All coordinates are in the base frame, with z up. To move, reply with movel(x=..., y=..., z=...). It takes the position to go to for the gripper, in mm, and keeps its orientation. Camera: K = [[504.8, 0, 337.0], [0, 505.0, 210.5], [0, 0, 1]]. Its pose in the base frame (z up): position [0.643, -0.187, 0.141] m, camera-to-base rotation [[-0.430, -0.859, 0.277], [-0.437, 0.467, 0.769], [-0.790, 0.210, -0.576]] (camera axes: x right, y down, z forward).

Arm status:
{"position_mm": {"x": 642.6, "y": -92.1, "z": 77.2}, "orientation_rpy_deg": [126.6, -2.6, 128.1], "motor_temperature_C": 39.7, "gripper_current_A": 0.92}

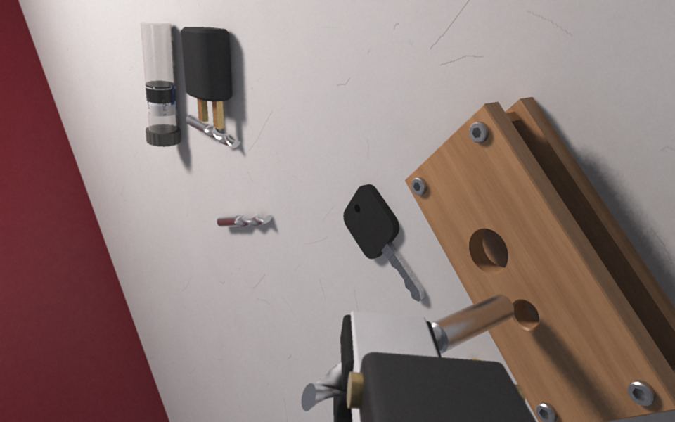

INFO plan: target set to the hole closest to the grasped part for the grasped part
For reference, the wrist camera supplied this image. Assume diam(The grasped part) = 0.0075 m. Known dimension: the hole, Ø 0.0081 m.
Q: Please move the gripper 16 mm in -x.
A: movel(x=626.6, y=-92.1, z=77.2)
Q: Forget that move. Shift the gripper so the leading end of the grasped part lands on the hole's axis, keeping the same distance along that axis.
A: movel(x=637.9, y=-91.8, z=77.2)
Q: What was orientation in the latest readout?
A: [126.6, -2.6, 128.1]
